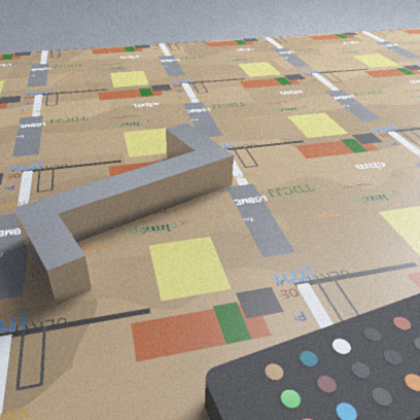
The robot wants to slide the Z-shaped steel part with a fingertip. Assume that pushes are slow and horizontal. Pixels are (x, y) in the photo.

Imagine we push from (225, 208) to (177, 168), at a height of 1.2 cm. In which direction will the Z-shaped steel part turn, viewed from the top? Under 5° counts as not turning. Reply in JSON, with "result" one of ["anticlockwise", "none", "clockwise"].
{"result": "anticlockwise"}
